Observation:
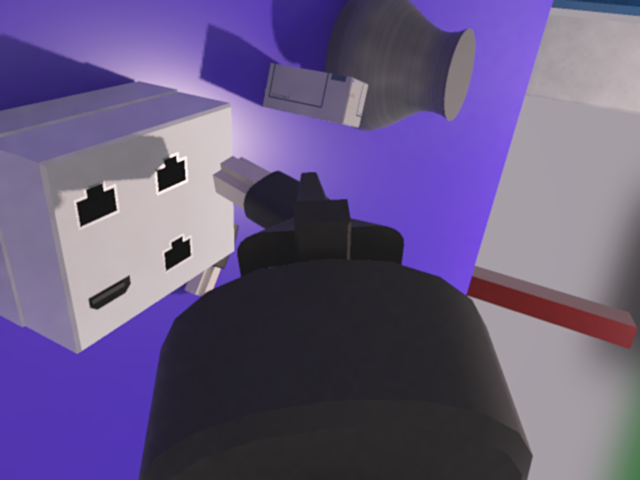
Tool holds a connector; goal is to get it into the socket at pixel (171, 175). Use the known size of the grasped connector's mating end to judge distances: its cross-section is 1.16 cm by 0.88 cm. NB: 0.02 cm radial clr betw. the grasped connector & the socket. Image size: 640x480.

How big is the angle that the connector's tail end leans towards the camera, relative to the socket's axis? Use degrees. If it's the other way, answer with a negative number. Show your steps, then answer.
Tip at (228, 174)
20 mm back along its center line: (276, 201)
If it were straight, that would be at (284, 190)
The difference has a component of 3.2 px nearer to the camera
At about 1.76 px/mm, that's 3.2 / 1.76 = 1.8 mm
Its tail end leans asin(1.8 / 20) = 5° that way, so its tip points further from the camera
Answer: 5
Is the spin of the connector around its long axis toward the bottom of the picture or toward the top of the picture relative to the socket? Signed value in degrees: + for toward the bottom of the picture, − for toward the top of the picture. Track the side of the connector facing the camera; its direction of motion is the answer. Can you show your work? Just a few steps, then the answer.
Across its tip, its midline runs from (213, 183) to (242, 165)
Matched to the socket, that would run from (213, 179) to (242, 169)
So it's rolled about 15° toward the bottom of the picture
Answer: 15
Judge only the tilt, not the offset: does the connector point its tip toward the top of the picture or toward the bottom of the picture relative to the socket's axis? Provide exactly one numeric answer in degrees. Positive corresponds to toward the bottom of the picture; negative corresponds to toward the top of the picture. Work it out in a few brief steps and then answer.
Tip at (228, 174)
20 mm back along its center line: (276, 201)
If it were straight, that would be at (284, 190)
The difference has a component of 13.0 px toward the bottom of the picture
At about 3.54 px/mm, that's 13.0 / 3.54 = 3.7 mm
Its tail end leans asin(3.7 / 20) = 11° that way, so its tip points toward the top of the picture
Answer: -11
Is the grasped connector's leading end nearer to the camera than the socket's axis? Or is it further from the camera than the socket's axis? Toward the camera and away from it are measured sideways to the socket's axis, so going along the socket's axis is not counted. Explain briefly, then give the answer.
Tip at (228, 174), socket at (171, 175)
Gap along the axis ≈ 13.5 mm
Pushed straight in, it lands at (193, 164)
Its miss has a component of 17.9 px further from the camera
Scale that way ≈ 2.2 px/mm
Offset = 17.9 / 2.2 = 8.1 mm
Answer: Further
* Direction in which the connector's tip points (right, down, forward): [-0.76, -0.44, 0.48]
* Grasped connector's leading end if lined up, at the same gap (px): (207, 186)
